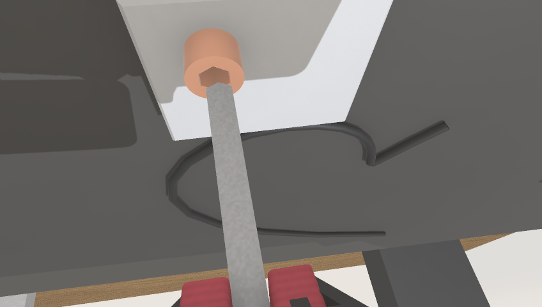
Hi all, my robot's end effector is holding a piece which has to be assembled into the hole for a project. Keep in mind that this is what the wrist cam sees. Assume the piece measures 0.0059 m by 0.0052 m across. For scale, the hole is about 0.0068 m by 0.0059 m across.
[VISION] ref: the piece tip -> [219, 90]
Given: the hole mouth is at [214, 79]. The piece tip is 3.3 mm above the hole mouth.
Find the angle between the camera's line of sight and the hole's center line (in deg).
45.9
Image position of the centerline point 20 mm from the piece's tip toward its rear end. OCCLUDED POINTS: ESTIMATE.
[232, 179]
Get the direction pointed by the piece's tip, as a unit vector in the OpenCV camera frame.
[-0.19, -0.86, 0.47]
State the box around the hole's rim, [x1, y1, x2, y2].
[199, 67, 229, 90]
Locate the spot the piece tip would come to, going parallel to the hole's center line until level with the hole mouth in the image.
[218, 79]
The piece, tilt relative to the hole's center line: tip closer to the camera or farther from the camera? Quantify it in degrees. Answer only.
1.4° closer
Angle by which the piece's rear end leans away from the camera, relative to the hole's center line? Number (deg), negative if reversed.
+1.4
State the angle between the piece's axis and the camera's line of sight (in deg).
49.4
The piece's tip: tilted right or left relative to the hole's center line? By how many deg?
1.7° left
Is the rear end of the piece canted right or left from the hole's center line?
Right
